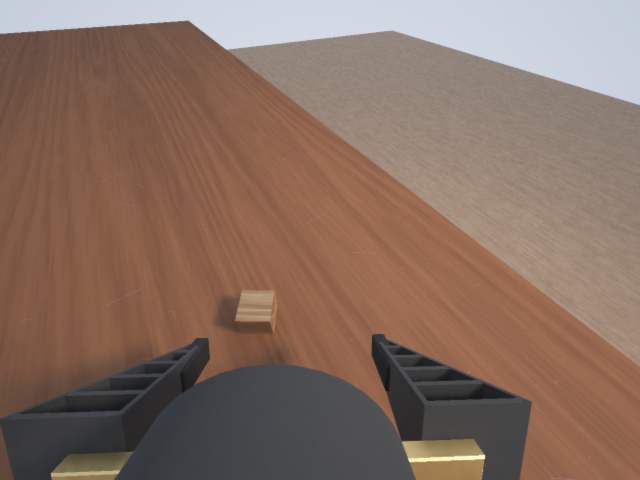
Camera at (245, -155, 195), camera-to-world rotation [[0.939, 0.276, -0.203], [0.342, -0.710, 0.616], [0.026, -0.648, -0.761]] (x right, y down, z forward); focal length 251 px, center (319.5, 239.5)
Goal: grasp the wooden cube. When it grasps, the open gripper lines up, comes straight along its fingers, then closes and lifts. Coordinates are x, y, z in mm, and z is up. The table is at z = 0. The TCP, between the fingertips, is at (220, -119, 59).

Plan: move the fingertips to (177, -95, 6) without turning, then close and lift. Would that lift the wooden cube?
Yes.

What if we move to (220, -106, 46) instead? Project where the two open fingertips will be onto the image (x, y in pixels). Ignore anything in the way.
(230, 333) and (372, 331)

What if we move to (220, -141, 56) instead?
(184, 394) and (360, 389)

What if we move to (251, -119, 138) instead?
(219, 294) and (542, 289)

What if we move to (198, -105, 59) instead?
(192, 310) and (340, 308)
